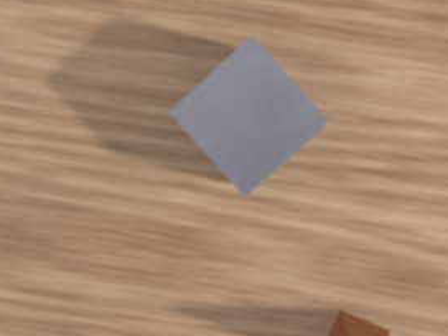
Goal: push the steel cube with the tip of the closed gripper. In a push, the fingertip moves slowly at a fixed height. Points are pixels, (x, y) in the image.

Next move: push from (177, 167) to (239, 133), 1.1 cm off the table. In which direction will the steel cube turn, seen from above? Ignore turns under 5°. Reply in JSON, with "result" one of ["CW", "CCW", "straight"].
{"result": "straight"}
